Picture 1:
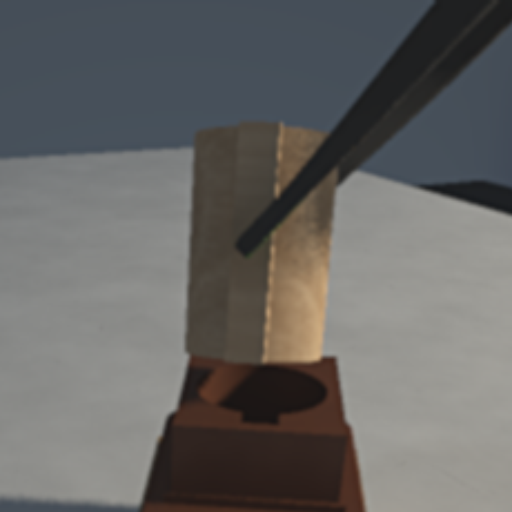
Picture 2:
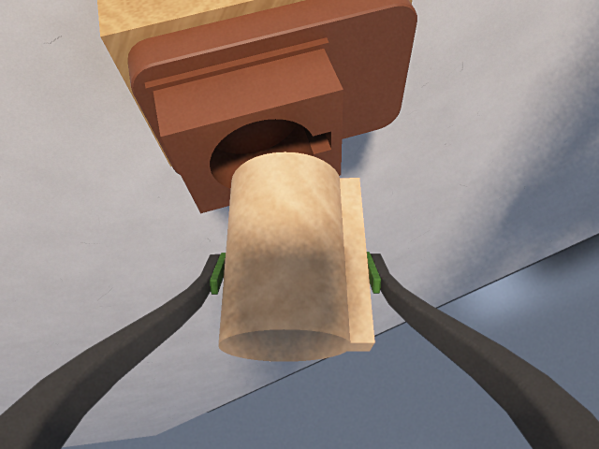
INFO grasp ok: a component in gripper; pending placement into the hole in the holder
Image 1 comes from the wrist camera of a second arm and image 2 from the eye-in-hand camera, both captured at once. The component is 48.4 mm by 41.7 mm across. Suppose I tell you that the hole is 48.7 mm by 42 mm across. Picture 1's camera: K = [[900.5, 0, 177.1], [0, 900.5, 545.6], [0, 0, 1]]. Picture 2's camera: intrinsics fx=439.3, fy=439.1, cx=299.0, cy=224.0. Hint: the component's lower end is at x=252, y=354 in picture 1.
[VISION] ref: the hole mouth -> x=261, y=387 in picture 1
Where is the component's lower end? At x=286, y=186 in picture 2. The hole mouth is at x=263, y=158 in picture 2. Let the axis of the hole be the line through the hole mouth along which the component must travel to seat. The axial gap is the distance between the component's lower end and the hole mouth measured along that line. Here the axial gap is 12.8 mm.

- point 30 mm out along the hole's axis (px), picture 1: x=268, y=294
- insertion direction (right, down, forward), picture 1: [-0.02, 0.84, 0.54]
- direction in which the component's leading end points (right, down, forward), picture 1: [-0.04, 0.95, 0.29]
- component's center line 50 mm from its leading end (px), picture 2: x=285, y=312
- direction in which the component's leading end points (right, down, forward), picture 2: [-0.01, -0.87, 0.49]
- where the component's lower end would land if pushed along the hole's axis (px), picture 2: x=278, y=161
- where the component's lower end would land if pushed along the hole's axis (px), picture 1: x=249, y=393

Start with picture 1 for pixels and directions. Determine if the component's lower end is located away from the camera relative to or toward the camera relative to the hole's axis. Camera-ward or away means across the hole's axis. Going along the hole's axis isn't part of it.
toward

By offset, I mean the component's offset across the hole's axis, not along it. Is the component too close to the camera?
Yes.

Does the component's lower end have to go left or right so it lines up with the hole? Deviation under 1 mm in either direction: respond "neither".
right

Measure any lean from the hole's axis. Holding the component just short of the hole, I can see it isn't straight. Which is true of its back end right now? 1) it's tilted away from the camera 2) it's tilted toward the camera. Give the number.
1

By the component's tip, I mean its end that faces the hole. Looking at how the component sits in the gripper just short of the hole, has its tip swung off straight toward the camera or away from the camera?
Its tip has swung 15.3° toward the camera.

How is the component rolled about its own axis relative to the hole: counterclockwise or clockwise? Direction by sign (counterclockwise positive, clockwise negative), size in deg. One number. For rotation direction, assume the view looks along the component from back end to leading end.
-4.2

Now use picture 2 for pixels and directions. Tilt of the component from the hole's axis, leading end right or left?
right

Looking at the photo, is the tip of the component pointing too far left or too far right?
It's pointing too far right.
